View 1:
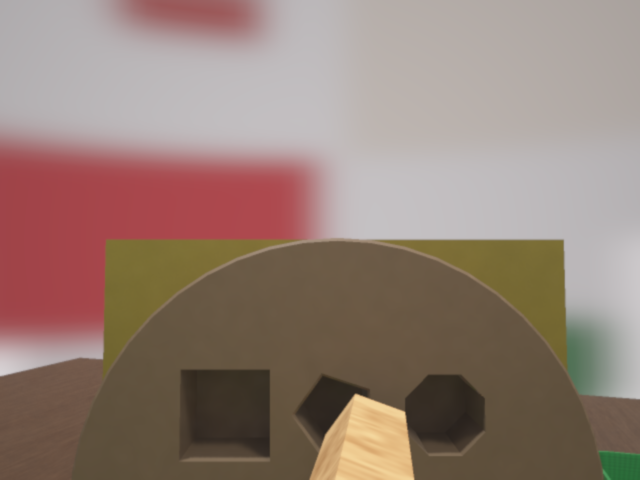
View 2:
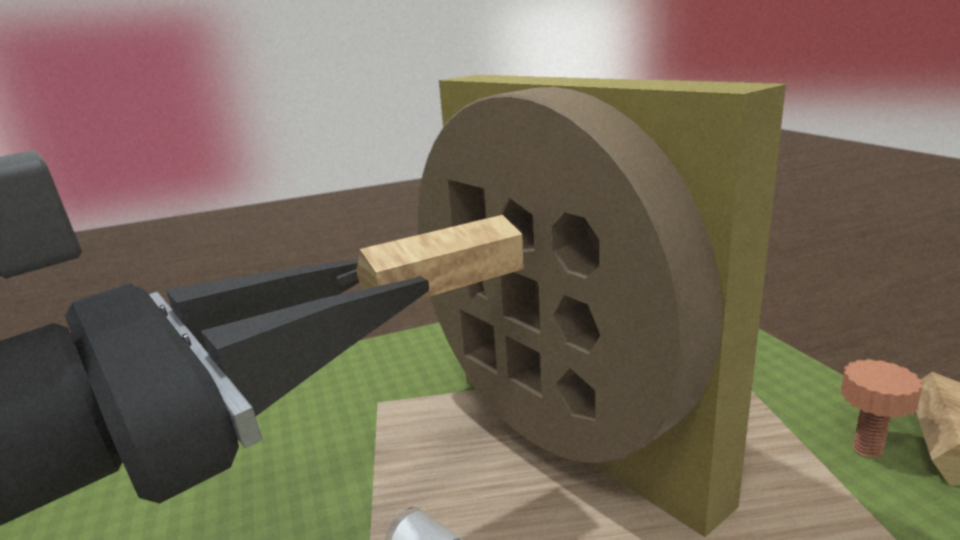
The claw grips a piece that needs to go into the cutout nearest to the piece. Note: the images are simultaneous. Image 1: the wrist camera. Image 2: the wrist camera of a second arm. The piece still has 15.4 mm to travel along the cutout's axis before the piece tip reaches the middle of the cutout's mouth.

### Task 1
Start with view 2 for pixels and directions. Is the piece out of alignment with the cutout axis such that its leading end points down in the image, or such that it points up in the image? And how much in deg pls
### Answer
Down, 4°
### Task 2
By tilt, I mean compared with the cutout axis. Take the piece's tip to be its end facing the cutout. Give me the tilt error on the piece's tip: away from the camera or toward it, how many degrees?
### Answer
Toward the camera, 7°
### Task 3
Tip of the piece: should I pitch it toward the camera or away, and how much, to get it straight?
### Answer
Away, 7°
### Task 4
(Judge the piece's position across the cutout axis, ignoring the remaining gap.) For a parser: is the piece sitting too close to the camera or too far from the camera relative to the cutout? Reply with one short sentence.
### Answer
It is too close to the camera.
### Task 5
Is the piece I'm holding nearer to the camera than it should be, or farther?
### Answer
It's nearer than it should be.
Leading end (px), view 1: [369, 436]
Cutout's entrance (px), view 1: [335, 415]
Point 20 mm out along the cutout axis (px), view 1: [336, 433]
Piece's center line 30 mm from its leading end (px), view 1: [365, 472]
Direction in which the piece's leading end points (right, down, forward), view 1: [0.13, 0.06, 0.99]
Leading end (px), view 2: [508, 245]
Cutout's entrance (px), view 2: [516, 227]
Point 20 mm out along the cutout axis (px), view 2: [486, 237]
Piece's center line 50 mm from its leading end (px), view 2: [418, 269]
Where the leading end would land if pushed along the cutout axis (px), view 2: [531, 237]
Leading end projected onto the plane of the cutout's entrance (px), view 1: [365, 422]
